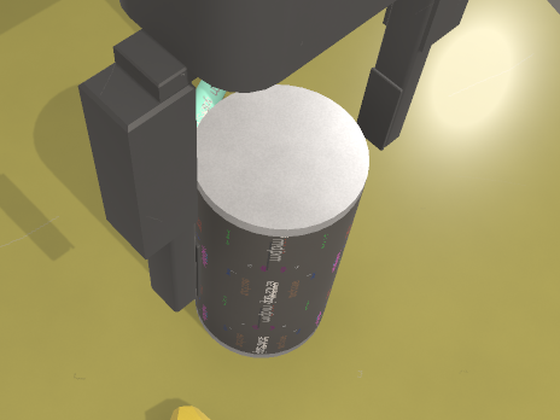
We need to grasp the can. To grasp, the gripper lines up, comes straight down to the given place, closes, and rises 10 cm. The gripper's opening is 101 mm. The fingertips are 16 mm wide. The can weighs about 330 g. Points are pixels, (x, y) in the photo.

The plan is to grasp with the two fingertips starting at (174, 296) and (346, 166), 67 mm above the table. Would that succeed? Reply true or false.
true
